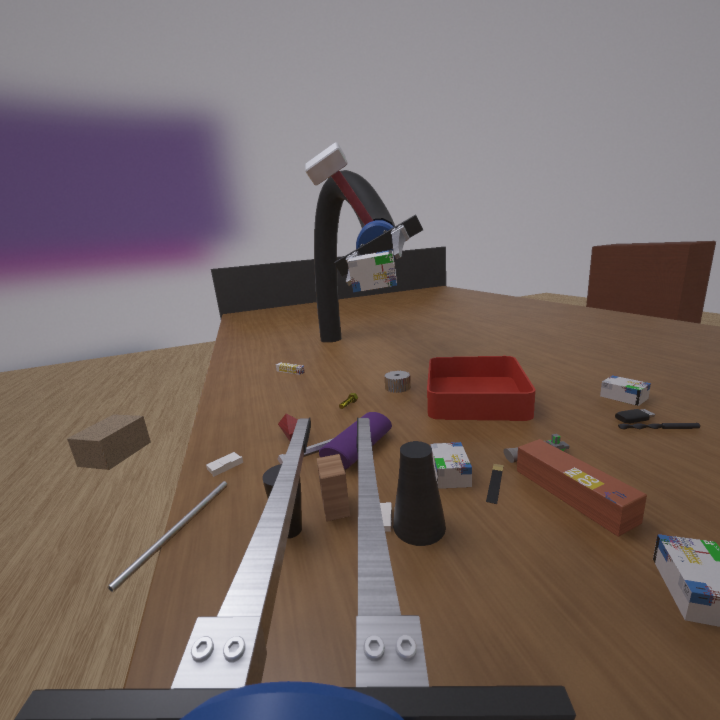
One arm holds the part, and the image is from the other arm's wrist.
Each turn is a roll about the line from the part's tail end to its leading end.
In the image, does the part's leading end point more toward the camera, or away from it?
Toward
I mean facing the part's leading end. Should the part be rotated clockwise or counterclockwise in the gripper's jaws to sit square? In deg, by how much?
Counterclockwise, 20°
